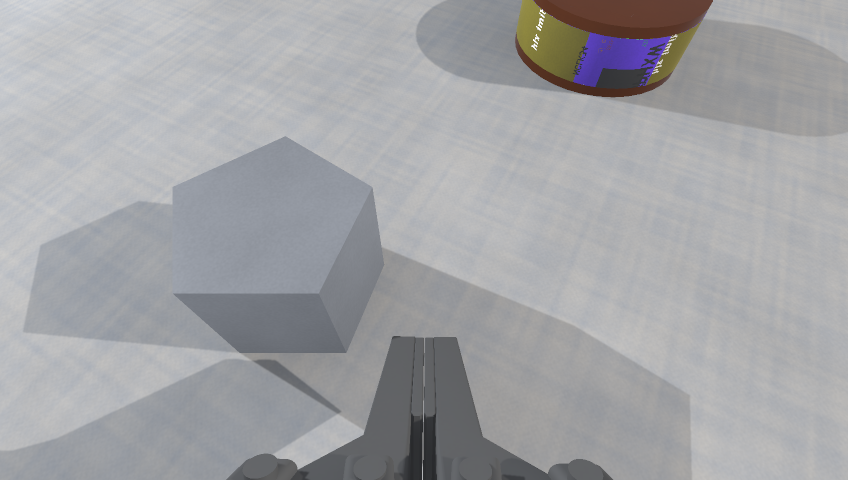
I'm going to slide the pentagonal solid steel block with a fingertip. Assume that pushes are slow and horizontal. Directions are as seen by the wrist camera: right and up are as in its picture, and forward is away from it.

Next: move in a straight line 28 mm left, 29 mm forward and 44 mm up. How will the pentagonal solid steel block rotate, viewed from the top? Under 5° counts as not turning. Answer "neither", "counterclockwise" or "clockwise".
counterclockwise
